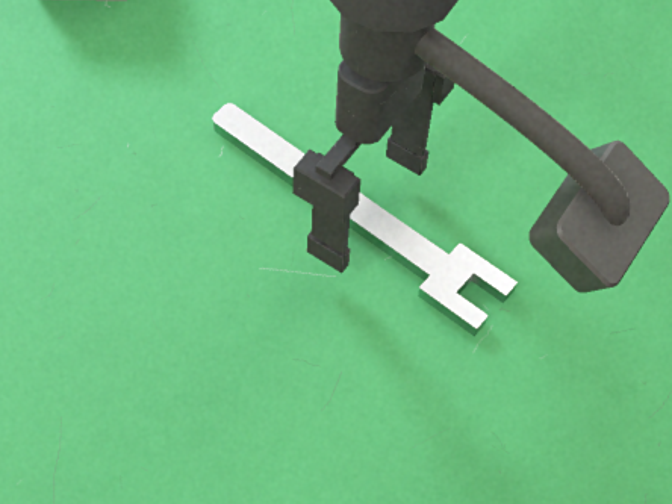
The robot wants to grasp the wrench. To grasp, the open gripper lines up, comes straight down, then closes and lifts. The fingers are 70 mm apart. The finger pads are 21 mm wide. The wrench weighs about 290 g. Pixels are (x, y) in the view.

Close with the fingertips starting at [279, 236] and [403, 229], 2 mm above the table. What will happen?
A finger hits the wrench on the way in.
